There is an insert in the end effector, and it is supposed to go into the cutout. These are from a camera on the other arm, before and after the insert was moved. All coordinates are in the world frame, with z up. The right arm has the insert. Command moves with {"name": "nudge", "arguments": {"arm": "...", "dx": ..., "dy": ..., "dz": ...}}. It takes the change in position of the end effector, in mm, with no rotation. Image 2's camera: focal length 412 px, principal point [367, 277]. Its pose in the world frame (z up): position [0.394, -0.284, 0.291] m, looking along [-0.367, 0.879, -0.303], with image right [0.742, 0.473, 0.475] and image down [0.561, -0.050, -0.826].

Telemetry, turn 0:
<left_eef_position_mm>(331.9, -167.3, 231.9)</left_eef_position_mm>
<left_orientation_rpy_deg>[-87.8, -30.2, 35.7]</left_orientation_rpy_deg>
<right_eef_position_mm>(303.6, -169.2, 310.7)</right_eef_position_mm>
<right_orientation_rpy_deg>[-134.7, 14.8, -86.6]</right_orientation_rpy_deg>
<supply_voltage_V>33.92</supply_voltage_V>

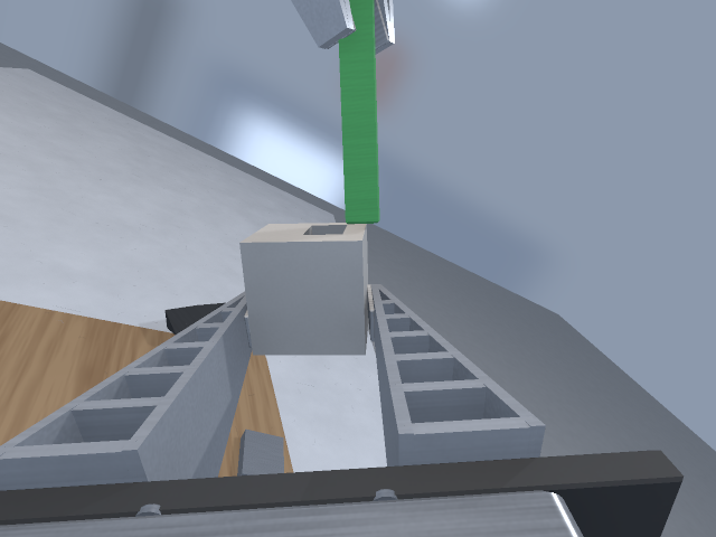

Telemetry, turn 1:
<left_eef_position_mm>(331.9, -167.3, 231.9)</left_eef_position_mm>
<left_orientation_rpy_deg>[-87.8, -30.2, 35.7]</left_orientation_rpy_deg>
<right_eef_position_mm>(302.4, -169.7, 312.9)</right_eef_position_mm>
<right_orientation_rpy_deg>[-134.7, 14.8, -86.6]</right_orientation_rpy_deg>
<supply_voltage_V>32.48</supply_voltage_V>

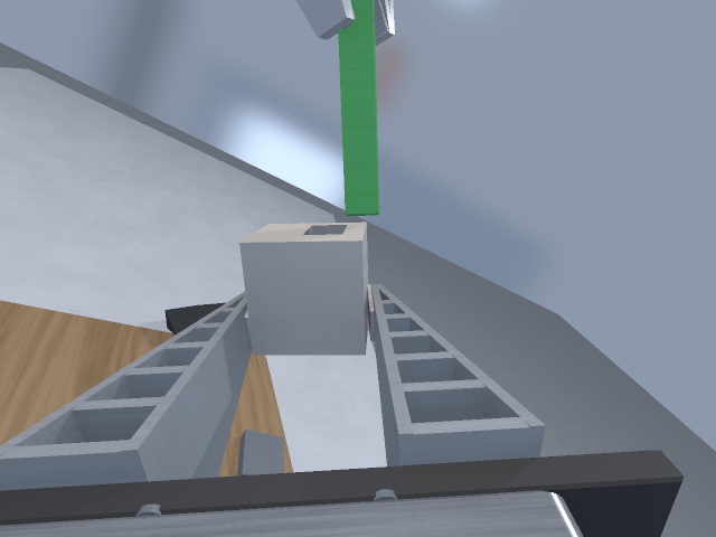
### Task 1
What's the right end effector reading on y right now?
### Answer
-169.7 mm
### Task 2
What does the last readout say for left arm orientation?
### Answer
[-87.8, -30.2, 35.7]
